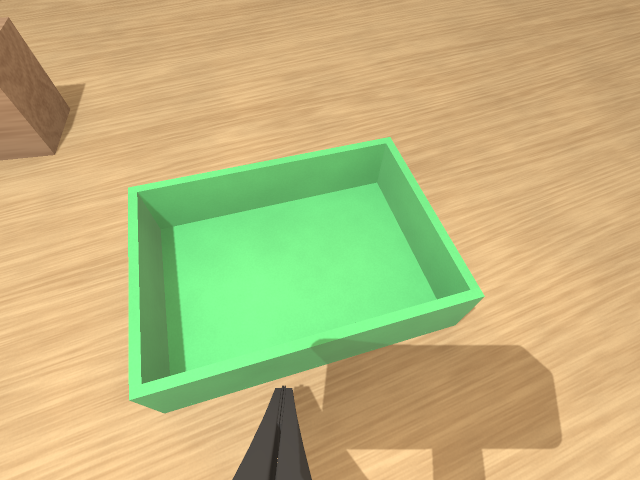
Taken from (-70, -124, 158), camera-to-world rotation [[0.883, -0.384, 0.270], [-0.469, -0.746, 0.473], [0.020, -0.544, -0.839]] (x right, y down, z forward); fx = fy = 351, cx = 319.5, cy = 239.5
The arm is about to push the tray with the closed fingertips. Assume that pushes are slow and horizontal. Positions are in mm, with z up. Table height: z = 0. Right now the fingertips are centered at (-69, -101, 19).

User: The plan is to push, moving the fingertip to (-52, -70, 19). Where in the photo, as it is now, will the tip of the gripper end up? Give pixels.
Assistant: (289, 307)

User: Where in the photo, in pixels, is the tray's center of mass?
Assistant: (293, 262)

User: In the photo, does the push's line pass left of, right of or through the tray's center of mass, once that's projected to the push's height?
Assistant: Through it

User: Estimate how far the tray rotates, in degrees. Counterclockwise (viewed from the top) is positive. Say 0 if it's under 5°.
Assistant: 0
